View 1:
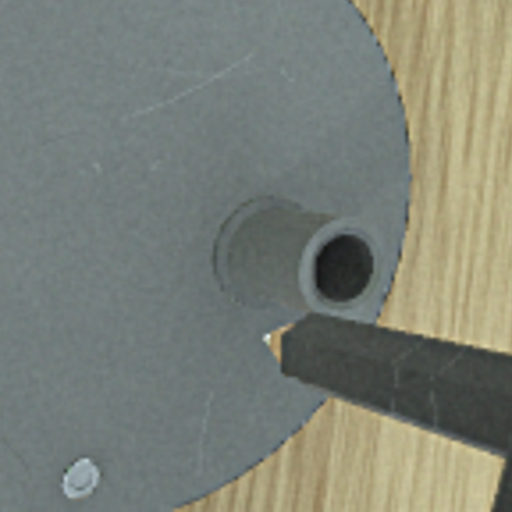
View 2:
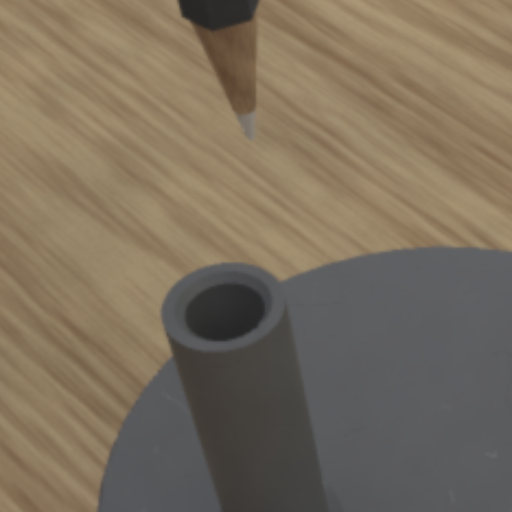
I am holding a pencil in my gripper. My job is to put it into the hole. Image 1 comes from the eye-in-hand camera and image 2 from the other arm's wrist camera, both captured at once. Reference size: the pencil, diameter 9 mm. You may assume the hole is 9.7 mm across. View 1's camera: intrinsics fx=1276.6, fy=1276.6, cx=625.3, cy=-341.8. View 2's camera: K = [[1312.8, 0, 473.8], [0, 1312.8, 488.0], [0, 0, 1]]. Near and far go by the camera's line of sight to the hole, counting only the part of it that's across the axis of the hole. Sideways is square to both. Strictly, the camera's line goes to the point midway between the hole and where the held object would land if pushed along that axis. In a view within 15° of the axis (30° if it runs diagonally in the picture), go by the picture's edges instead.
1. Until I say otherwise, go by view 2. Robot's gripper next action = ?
Swing the pencil's tail end 2.0 deg away from the camera, pivoting on its leading end. Shift the pencil 8 mm left and 15 mm towards the camera. Then slide it straight in.
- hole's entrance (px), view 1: (346, 268)
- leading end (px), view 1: (267, 337)
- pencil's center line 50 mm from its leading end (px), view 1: (403, 376)
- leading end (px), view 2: (251, 138)
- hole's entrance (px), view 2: (223, 305)
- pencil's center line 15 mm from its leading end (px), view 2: (227, 31)
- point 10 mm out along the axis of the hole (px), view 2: (207, 243)
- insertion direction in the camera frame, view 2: [0.03, 0.60, 0.80]
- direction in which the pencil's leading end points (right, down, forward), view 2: [0.04, 0.57, 0.82]
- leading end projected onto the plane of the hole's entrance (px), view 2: (266, 213)
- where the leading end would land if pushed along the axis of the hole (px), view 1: (246, 328)
